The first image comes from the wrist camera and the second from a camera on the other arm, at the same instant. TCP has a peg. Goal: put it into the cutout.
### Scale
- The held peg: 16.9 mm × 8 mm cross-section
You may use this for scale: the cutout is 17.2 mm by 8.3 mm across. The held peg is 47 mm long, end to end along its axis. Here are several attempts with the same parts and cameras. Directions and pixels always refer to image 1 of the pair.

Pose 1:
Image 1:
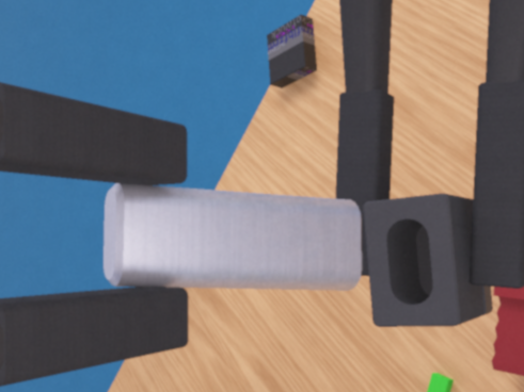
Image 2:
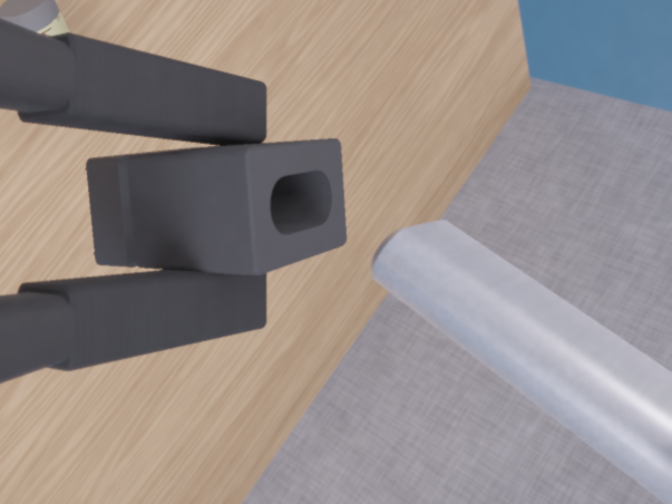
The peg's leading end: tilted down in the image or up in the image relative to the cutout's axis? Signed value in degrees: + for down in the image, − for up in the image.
+4
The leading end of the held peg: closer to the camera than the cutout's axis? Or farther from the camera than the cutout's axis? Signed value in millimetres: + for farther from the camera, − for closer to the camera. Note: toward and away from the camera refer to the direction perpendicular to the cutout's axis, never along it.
+5.3
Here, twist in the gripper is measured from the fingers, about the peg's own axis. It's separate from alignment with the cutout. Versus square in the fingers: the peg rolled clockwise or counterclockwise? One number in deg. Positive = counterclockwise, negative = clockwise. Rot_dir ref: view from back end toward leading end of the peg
+3
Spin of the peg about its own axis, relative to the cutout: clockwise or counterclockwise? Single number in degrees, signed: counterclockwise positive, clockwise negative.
-2
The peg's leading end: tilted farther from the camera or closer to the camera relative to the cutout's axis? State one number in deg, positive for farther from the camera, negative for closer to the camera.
-33
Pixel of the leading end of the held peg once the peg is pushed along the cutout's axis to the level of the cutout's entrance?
(381, 244)

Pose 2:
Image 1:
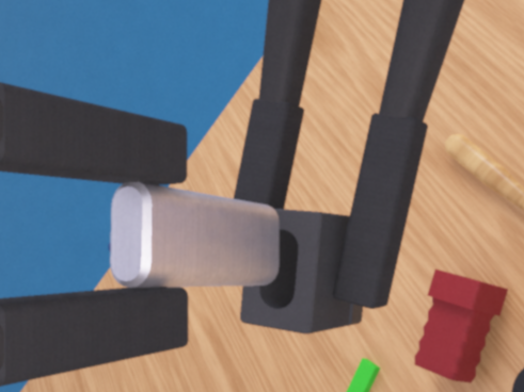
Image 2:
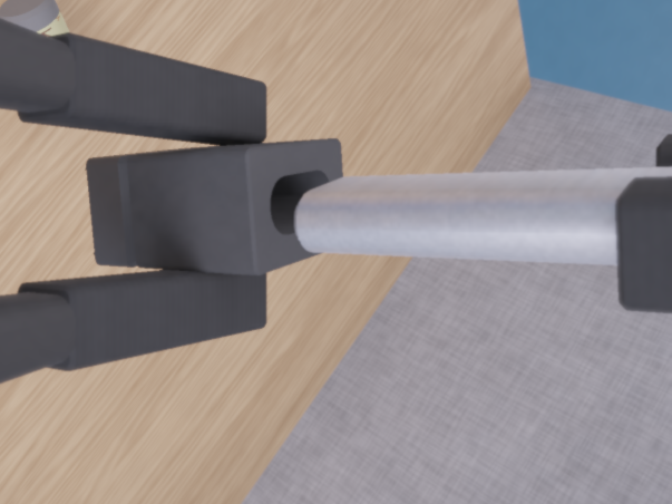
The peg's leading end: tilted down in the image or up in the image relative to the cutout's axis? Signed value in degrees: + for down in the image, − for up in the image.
+1
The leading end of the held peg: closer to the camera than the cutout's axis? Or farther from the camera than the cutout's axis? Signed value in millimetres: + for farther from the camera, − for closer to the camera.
+0.4
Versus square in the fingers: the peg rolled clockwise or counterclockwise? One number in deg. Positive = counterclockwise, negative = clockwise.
0
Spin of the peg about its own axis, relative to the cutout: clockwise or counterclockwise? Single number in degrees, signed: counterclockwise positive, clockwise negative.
+6
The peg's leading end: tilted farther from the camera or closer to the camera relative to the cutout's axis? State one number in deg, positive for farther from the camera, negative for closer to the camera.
0
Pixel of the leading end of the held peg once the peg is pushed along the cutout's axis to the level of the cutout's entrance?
(276, 245)

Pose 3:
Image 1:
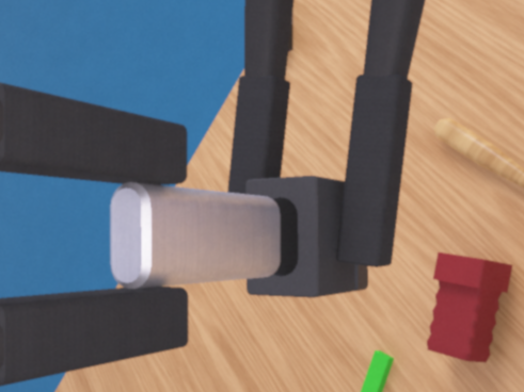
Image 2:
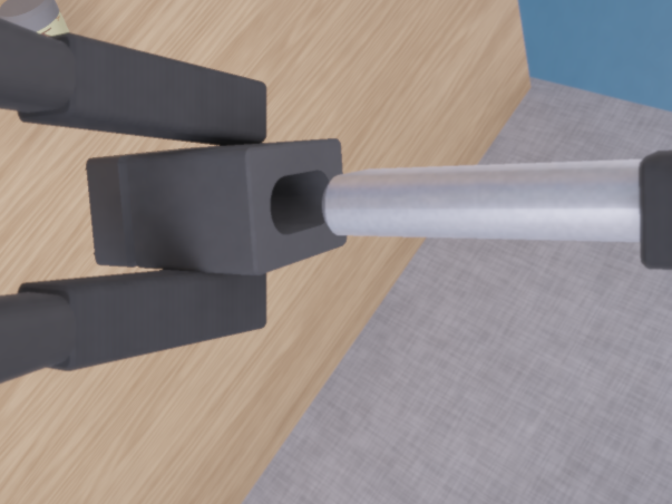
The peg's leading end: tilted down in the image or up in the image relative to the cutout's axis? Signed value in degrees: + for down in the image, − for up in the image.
0
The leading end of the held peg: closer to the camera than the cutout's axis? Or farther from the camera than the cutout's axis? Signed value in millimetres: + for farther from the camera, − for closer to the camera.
0.0
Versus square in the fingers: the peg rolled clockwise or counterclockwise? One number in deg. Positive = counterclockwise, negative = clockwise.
0
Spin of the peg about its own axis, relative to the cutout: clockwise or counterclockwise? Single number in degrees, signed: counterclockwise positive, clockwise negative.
0
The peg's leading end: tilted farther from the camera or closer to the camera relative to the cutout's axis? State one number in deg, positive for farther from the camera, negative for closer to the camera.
0
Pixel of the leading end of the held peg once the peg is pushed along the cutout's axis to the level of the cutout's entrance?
(280, 236)

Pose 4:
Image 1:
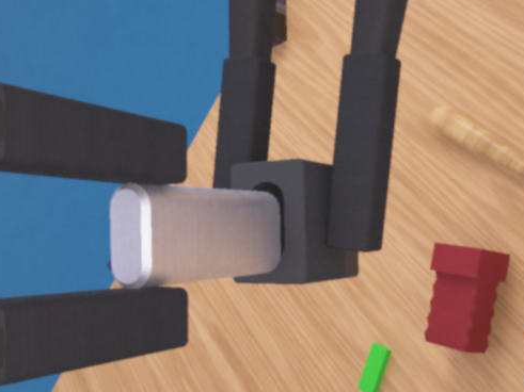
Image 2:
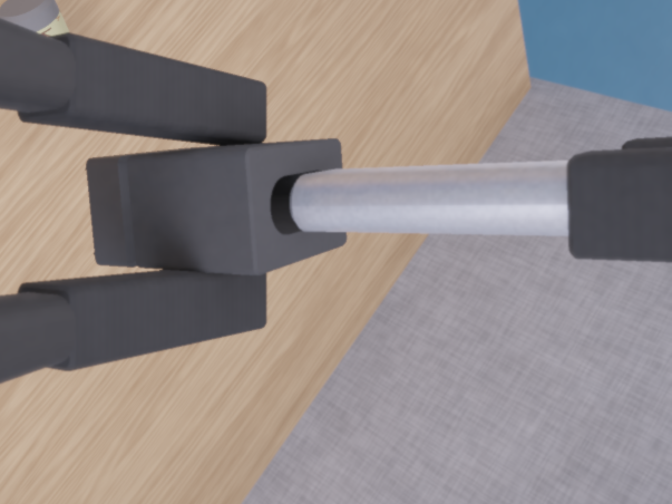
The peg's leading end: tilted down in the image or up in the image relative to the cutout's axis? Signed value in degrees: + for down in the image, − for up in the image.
-1
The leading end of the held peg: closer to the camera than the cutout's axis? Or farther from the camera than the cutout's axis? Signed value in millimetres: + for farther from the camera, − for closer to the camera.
-0.1
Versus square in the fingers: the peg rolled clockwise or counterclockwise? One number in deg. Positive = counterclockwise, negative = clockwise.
0
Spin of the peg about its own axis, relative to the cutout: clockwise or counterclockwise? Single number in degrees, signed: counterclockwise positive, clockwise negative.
0
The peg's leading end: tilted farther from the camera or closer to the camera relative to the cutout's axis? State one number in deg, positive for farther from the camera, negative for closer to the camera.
0
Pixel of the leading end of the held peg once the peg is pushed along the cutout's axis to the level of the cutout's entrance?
(266, 232)
